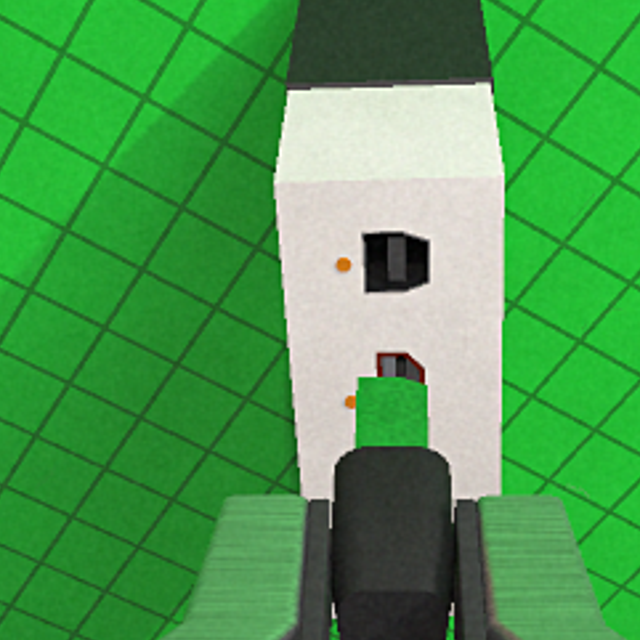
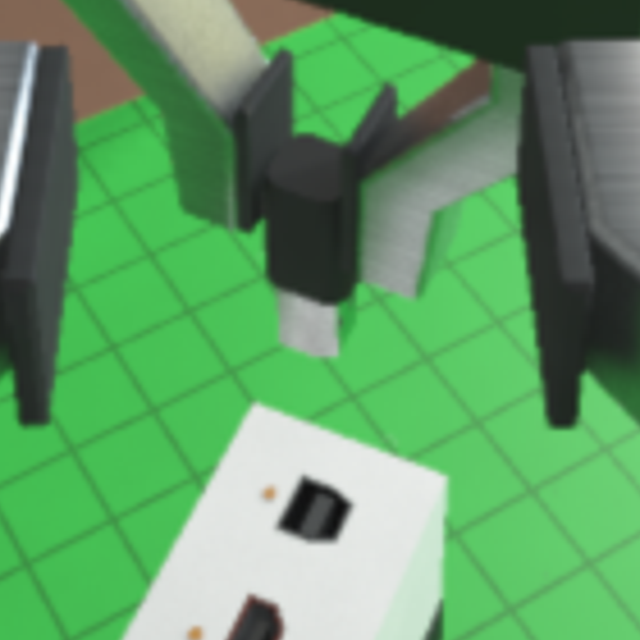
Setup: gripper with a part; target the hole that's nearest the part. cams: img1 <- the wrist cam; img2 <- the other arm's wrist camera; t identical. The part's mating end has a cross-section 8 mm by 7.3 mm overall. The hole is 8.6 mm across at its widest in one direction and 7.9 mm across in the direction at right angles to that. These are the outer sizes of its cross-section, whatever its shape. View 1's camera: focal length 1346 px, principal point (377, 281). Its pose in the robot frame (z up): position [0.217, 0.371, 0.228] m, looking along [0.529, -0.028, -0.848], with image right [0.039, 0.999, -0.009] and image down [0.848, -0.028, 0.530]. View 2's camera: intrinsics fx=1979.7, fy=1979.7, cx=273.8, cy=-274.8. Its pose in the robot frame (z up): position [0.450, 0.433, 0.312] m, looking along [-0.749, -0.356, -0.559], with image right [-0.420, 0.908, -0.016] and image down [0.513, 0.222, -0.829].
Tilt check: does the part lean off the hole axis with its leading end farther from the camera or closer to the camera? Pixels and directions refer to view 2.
farther

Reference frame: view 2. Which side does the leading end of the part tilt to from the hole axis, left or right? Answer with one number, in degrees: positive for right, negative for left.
1

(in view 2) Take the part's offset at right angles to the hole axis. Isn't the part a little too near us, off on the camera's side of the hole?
No

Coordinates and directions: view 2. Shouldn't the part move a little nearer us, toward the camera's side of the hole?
Yes

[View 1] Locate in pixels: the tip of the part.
(392, 404)

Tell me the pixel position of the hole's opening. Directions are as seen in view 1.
(396, 262)

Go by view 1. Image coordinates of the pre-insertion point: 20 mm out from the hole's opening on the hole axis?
(397, 352)

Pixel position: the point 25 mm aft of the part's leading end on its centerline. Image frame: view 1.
(392, 582)

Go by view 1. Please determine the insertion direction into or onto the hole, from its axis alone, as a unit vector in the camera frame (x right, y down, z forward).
[0.01, -0.53, 0.85]

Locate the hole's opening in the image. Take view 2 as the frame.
(316, 512)

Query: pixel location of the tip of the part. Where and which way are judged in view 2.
(320, 329)

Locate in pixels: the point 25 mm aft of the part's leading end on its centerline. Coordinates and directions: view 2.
(315, 194)

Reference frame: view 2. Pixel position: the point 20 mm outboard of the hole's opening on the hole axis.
(316, 416)

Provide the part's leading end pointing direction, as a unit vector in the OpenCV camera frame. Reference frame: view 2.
[0.04, 0.80, 0.59]

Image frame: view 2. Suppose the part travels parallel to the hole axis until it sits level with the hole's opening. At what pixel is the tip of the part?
(321, 495)

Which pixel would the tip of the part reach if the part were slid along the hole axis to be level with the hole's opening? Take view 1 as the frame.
(391, 245)
